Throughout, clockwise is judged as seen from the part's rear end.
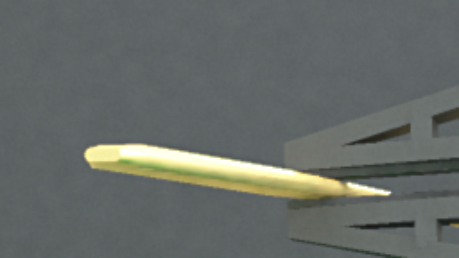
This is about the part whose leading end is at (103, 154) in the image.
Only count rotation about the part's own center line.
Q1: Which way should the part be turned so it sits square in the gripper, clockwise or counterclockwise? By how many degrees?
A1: Clockwise, 4.5°
